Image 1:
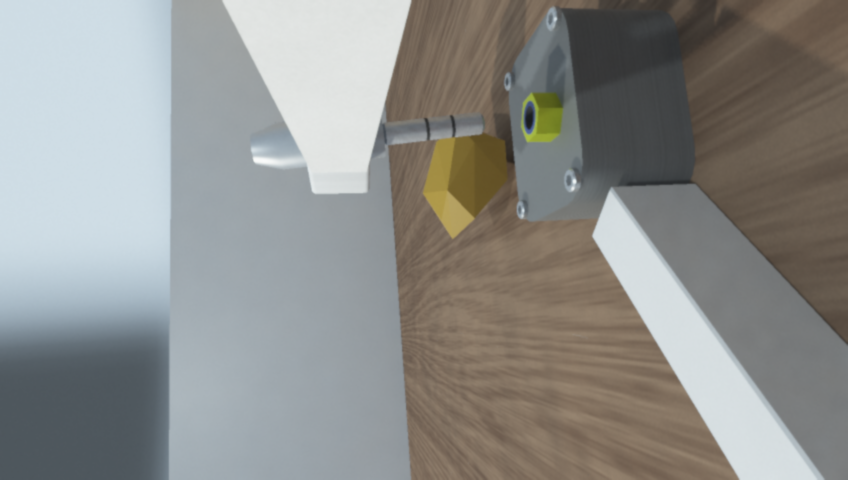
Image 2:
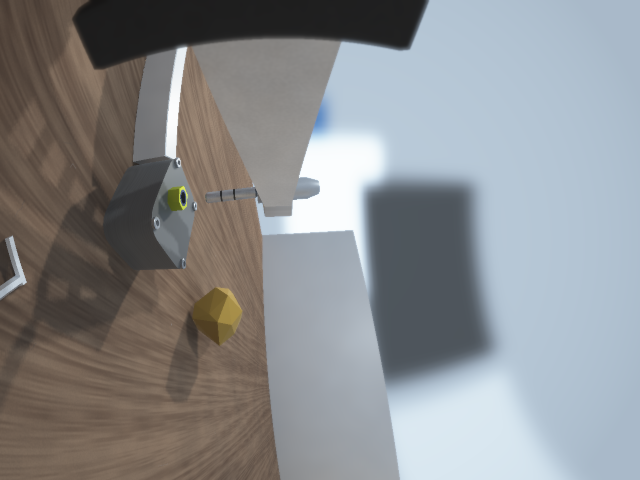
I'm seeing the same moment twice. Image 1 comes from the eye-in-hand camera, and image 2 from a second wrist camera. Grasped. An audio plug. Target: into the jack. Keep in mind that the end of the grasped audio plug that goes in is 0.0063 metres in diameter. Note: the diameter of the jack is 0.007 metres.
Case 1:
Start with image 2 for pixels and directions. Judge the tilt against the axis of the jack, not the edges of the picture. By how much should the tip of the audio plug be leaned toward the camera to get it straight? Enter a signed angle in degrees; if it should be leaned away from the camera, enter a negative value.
-5°
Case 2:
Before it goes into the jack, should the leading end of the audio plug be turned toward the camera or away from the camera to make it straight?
away
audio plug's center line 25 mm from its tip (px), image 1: [399, 132]
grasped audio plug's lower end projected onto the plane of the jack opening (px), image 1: [526, 122]
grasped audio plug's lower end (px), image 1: [482, 122]
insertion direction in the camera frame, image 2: [-0.99, 0.06, -0.13]
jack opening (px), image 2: [183, 197]
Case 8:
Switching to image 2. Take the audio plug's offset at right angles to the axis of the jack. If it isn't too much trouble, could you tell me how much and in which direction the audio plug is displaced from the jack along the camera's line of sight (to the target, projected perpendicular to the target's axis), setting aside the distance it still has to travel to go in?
2.0 mm away from the camera
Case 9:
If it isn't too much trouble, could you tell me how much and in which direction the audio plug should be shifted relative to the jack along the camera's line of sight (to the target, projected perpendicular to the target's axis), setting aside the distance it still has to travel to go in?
2.0 mm toward the camera
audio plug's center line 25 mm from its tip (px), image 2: [248, 193]
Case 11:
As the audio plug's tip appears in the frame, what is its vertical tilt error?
Tip tilted down
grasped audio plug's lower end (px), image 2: [206, 198]
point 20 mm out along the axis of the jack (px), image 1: [463, 118]
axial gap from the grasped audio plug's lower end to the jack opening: 13.6 mm
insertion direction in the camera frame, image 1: [0.99, -0.05, 0.16]
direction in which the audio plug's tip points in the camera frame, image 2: [-0.97, 0.11, -0.21]
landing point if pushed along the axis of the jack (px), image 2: [184, 200]
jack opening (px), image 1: [529, 117]
